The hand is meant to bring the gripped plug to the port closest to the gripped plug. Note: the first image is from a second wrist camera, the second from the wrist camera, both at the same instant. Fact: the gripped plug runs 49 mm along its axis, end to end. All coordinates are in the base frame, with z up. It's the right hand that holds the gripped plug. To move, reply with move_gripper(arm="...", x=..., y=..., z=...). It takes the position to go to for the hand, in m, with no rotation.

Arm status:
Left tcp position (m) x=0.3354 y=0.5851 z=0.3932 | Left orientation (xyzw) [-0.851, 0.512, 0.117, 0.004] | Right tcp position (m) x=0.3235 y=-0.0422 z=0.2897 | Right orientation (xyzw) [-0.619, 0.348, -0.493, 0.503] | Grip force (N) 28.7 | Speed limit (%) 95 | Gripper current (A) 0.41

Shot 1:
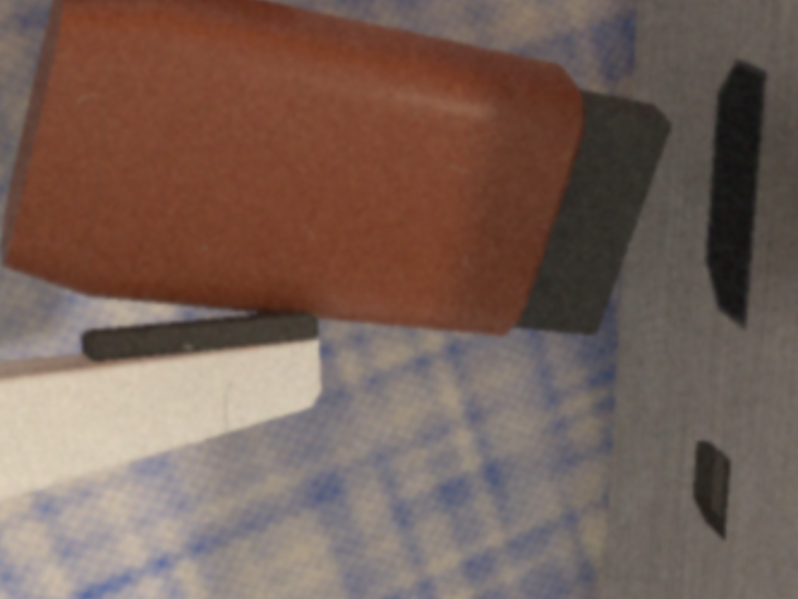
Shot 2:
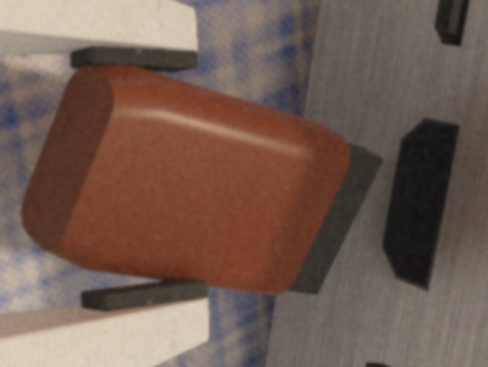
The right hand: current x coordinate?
0.3235
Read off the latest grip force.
28.7 N
